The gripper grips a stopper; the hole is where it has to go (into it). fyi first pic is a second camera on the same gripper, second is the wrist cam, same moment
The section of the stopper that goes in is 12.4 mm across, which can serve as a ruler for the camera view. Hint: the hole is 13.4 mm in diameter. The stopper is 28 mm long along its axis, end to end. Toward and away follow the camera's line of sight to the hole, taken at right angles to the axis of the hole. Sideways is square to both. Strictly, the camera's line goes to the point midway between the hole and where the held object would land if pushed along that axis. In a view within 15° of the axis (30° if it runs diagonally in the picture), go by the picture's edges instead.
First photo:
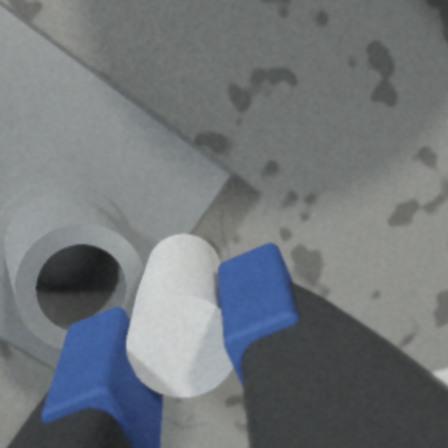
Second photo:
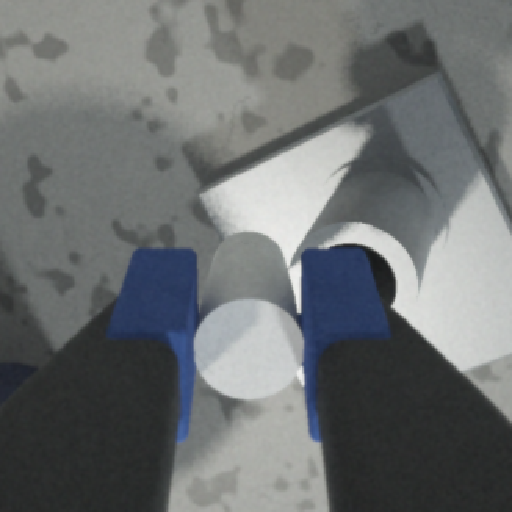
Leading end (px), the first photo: (183, 269)
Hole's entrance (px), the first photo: (81, 288)
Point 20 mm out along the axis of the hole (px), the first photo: (101, 327)
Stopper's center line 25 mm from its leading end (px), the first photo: (182, 337)
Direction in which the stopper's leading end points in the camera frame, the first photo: [0.00, -0.38, 0.92]
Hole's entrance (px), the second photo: (351, 285)
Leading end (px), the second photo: (249, 265)
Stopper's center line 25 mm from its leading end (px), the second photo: (248, 339)
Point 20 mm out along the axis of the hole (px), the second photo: (326, 341)
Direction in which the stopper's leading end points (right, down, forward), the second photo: [0.00, -0.38, 0.92]
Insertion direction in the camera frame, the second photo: [0.25, -0.37, 0.90]
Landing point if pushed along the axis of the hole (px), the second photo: (256, 256)
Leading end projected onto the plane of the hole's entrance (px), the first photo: (177, 262)

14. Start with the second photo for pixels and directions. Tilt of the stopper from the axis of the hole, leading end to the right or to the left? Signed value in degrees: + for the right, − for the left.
-13.2

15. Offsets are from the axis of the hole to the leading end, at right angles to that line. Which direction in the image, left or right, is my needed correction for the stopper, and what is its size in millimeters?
Right, 14.3 mm

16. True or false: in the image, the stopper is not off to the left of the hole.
False

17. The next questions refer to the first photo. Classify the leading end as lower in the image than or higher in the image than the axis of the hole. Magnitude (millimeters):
Higher, 3.1 mm

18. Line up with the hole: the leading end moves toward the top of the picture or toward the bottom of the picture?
Down
